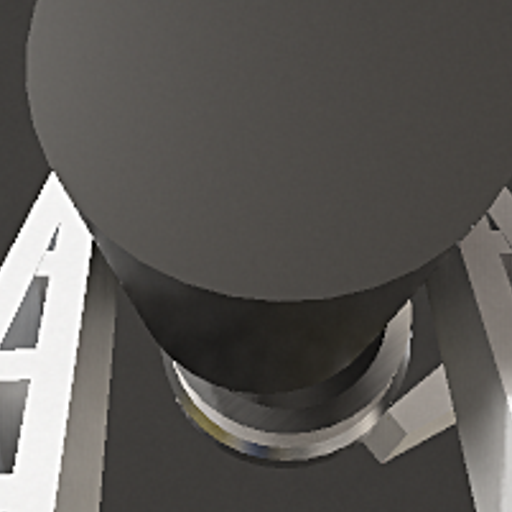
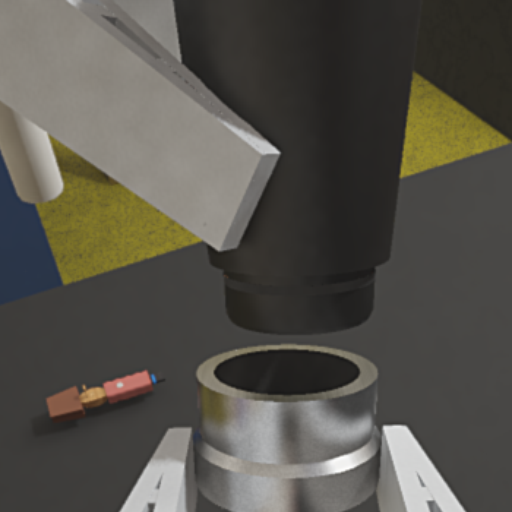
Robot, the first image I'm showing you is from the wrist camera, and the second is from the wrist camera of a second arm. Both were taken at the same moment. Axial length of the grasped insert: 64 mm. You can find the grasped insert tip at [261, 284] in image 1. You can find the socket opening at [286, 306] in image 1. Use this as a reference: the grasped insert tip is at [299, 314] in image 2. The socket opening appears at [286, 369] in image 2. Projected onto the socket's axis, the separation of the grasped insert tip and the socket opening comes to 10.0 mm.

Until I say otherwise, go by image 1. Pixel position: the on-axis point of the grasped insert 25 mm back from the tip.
[266, 219]
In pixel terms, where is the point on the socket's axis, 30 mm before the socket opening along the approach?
[291, 237]
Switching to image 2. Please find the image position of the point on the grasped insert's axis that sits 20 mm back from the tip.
[298, 203]
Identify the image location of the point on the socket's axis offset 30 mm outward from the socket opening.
[286, 204]
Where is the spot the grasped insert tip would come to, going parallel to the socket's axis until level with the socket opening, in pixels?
[298, 365]
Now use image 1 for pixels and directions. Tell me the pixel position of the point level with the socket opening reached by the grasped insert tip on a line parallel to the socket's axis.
[261, 305]
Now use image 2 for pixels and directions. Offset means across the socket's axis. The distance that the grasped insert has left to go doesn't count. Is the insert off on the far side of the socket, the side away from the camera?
Yes
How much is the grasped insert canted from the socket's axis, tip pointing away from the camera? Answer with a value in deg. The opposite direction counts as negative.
2
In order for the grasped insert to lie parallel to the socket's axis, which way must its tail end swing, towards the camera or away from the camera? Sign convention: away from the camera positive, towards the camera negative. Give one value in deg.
2
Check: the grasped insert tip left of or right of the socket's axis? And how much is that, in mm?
2.3 mm right
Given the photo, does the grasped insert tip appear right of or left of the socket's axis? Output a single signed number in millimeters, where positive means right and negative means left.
2.3
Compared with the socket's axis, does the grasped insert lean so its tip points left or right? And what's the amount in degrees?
1 degree right
